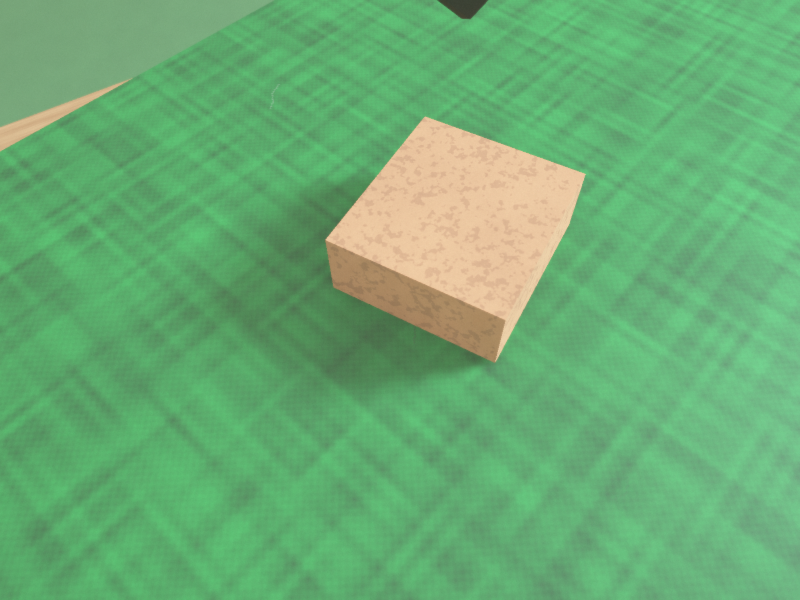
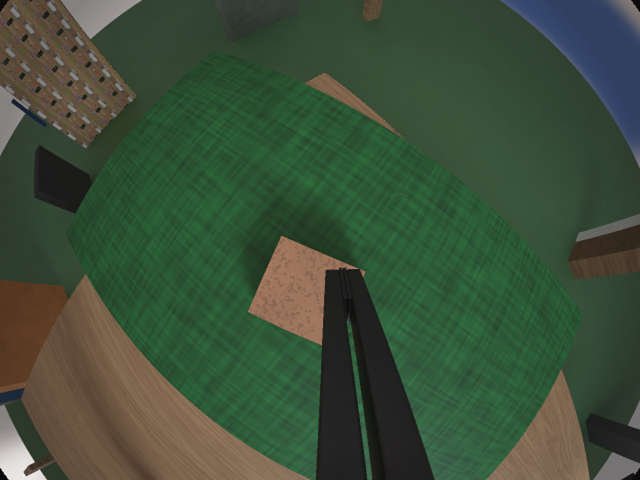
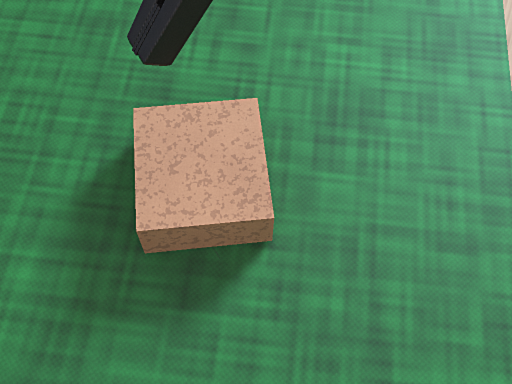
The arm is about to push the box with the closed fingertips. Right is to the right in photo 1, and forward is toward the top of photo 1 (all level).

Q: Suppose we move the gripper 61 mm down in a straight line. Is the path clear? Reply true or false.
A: false
